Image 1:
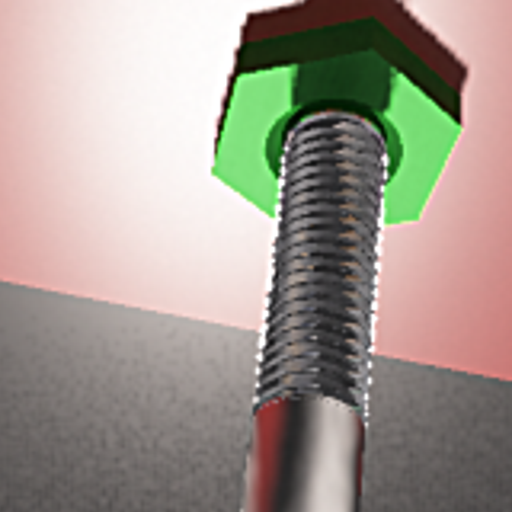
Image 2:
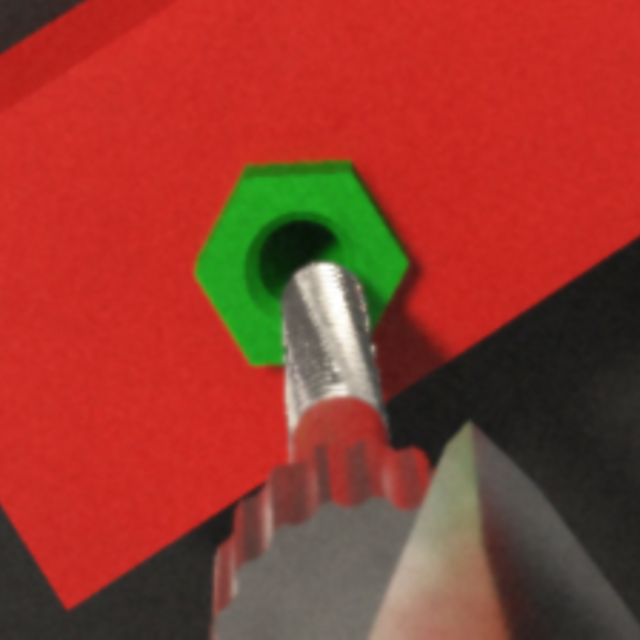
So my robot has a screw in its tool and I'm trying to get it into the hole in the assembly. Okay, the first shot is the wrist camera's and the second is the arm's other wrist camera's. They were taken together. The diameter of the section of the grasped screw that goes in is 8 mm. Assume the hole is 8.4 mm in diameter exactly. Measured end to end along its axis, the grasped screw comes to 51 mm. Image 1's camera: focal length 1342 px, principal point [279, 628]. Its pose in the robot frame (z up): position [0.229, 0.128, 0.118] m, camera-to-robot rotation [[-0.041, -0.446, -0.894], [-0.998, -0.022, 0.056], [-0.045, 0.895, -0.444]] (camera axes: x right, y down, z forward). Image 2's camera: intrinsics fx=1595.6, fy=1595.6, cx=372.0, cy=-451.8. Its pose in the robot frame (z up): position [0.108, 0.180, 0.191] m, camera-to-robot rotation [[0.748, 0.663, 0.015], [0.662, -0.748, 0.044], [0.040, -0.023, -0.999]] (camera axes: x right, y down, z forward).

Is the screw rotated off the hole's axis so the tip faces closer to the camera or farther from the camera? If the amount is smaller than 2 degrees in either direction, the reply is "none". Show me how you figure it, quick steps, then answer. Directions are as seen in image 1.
If it were straight, the screw would be seen about 44° from end-on
It's seen about 43° from end-on
Its rear end leans 44 - 43 = 1° closer to the camera, so its tip points farther from the camera
Answer: none
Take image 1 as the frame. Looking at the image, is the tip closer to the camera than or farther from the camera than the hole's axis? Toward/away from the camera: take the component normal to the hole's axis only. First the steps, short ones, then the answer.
Image 1: tip at [336, 148], hole at [333, 152]
Image 2: tip at [322, 303], hole at [301, 269]
Let g be the gap along the axis, d the offset away from image 1's camera, and s the offset to the right in image 1
s ≈ 0.2 mm
In image 1 it looks -0.3 mm out along the axis: 0.7 g + 0.72 d = -0.3
In image 2 it looks 3.0 mm out along the axis: 0.39 g - 0.63 d + 0.68 s = 3.0
Solving: g = 2.6 mm, d = -2.9 mm
Answer: Closer
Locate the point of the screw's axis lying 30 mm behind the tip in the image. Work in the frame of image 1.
[303, 476]
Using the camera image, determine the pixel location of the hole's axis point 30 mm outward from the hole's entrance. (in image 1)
[322, 471]
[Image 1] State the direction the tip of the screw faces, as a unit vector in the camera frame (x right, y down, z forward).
[0.09, -0.89, 0.45]
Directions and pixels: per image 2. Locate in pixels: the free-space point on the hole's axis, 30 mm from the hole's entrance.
[300, 435]
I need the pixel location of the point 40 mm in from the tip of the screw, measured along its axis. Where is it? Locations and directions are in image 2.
[352, 548]
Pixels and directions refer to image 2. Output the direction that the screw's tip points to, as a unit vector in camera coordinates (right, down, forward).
[-0.08, 0.05, 1.00]
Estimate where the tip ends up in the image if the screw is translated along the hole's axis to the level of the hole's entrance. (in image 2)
[322, 291]
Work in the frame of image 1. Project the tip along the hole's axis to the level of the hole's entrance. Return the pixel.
[336, 124]
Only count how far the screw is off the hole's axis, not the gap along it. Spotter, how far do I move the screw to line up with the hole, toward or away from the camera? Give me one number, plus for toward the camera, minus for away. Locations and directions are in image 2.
+2.1 mm
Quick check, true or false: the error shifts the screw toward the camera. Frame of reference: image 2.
False
